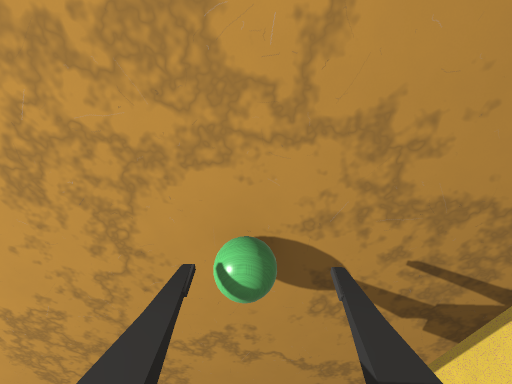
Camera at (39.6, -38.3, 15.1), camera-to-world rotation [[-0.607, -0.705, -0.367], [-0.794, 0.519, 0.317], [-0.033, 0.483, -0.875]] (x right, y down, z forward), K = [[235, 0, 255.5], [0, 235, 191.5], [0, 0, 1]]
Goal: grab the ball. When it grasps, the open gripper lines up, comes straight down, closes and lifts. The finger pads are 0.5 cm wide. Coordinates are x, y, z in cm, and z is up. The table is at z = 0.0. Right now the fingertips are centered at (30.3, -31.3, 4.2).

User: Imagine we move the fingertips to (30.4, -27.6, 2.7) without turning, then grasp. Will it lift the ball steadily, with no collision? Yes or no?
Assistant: Yes

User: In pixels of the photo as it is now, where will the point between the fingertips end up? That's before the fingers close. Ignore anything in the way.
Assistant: (223, 272)

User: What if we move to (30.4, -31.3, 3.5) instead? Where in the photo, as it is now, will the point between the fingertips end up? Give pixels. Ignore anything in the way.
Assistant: (261, 259)
